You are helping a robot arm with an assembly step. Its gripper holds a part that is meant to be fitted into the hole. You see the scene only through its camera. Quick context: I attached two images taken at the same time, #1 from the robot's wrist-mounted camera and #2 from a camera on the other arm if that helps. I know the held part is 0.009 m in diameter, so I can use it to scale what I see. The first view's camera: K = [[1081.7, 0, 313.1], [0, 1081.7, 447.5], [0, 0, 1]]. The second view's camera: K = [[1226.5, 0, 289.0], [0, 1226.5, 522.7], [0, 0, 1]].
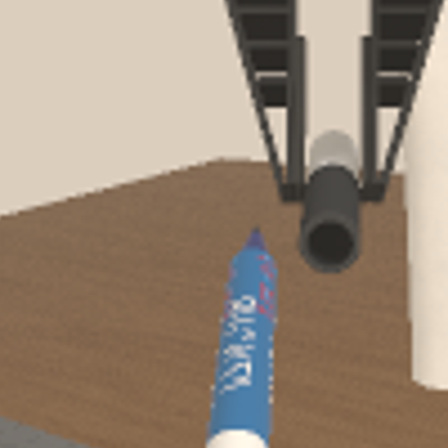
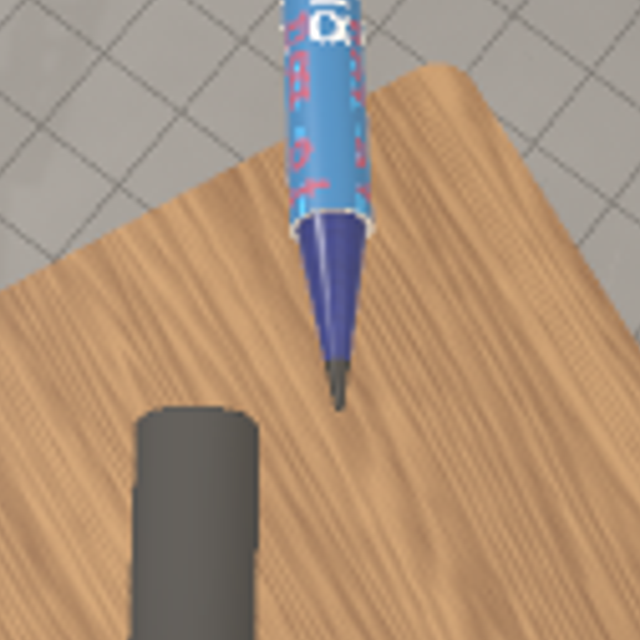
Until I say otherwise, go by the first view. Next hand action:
Swing the part's back end 3 degrees left and 5 degrees to the near side, pivoting on its leading end. Move the part 15.2 mm right and 1.3 mm to the far side. Then guide it straight in.

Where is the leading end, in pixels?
(256, 227)

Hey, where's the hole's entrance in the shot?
(329, 244)

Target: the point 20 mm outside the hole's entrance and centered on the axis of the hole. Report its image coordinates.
(328, 278)

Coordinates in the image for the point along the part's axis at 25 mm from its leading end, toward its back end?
(252, 280)

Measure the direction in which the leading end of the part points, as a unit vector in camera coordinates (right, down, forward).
[-0.01, -0.56, 0.83]

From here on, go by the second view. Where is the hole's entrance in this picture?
(197, 422)

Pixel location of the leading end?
(339, 410)

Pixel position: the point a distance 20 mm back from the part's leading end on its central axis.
(331, 236)

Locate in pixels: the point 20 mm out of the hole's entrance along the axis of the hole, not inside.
(201, 245)

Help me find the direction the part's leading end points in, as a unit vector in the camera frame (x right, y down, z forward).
[0.03, 0.96, -0.29]

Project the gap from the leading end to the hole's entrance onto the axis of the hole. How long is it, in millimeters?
0.2 mm

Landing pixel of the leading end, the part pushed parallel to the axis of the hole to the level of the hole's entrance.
(339, 412)

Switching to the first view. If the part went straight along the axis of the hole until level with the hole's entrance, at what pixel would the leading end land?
(256, 227)
